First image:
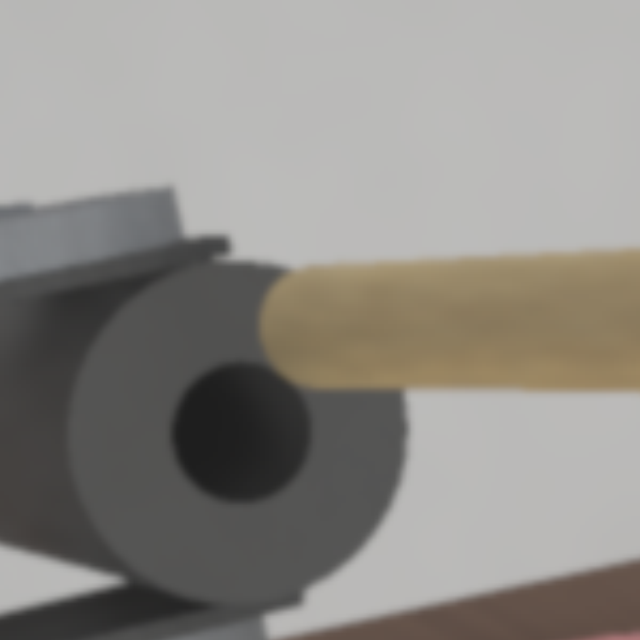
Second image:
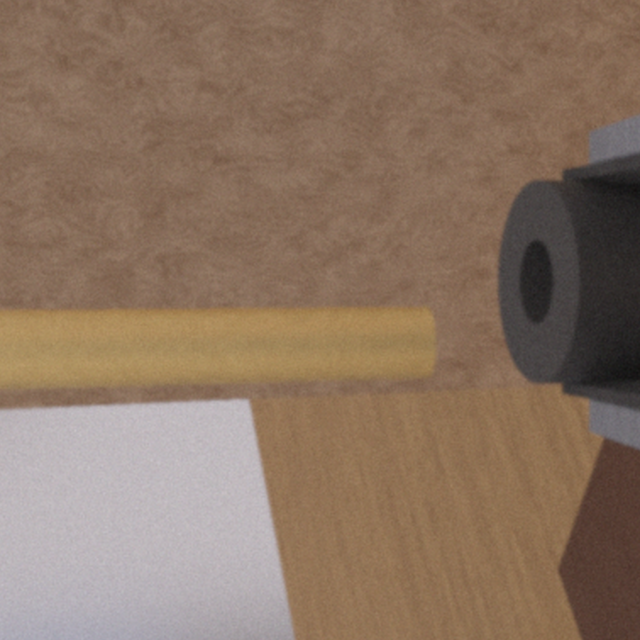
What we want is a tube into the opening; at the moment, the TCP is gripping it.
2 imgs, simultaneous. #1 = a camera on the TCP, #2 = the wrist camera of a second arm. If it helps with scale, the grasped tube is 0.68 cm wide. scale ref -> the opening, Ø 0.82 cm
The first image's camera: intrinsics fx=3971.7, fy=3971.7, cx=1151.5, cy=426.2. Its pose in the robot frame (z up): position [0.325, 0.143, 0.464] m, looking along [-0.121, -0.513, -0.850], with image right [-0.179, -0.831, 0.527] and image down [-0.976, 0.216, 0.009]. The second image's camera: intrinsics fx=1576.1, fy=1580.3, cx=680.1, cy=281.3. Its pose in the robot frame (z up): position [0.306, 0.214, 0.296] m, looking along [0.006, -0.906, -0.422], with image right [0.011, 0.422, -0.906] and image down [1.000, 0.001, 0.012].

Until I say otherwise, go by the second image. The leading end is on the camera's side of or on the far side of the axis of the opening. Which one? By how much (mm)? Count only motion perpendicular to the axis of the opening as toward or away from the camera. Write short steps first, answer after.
The second image: leading end at (426, 342), opening at (536, 281)
The first image: leading end at (319, 326), opening at (242, 432)
Let g be the gap along the axis, d the offset away from the second image's camera, and s the offset downward in the second image
s ≈ 5.7 mm
In the second image it looks 10.3 mm out along the axis: 0.92 g + 0.4 d - 0.01 s = 10.3
In the first image it looks 3.3 mm out along the axis: 0.27 g + 0.9 d - 0.35 s = 3.3
Solving: g = 10.0 mm, d = 2.9 mm
=> Far side, 2.9 mm
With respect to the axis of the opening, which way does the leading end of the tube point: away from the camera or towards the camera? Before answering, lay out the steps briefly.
If it were straight, the tube would be seen about 71° from end-on
It's seen about 75° from end-on
Its back end leans 75 - 71 = 4° away from the camera, so its leading end points towards the camera
=> Towards
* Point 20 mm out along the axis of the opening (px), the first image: (346, 446)
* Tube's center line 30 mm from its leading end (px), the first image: (548, 322)
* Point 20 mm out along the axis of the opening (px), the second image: (332, 281)
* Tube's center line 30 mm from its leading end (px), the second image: (90, 348)
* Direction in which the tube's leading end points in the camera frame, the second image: [0.92, 0.00, 0.40]
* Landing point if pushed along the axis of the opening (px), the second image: (525, 340)
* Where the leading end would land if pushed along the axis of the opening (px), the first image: (268, 324)
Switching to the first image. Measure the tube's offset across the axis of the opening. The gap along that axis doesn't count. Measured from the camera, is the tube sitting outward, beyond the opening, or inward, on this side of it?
Outward
